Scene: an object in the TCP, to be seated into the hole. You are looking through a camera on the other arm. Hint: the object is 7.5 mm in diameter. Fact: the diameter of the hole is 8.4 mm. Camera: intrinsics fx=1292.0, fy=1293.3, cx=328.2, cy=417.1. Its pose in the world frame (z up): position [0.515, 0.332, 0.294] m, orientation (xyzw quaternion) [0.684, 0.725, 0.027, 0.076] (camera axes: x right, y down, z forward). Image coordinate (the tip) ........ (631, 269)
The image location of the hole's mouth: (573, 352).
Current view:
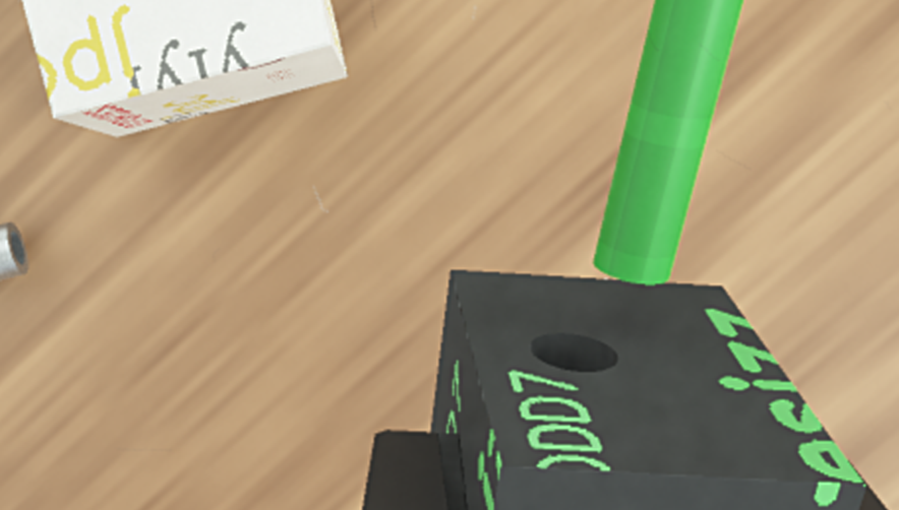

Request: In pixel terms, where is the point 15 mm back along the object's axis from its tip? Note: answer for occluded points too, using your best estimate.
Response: (669, 117)
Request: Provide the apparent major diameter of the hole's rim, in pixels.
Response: 89
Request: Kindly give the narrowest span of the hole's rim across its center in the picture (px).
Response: 36
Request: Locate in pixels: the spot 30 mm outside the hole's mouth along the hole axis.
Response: (631, 29)
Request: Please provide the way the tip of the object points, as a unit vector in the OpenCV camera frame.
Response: [-0.13, 0.88, 0.46]
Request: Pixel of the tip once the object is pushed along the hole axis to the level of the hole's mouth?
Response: (620, 324)
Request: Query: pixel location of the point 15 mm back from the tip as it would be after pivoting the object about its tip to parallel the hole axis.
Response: (660, 117)
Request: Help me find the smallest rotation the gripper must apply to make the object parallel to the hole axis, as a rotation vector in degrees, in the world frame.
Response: [1, 1, 3]
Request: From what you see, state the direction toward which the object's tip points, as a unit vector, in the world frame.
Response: [0.94, -0.10, -0.32]
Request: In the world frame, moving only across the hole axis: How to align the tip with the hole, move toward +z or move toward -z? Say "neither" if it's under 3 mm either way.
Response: +z
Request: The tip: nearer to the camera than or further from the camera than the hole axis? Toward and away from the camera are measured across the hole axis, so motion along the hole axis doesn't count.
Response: Further
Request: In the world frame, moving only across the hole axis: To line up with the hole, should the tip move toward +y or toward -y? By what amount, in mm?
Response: 5.2 mm -y
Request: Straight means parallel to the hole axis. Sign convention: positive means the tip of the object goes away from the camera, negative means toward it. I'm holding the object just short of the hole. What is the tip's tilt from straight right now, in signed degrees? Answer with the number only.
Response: -2
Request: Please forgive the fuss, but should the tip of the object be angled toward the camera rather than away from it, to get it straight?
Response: No
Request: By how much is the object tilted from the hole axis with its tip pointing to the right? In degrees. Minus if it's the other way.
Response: -3
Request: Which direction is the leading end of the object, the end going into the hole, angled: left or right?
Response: left
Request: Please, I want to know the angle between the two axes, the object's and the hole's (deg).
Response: 3
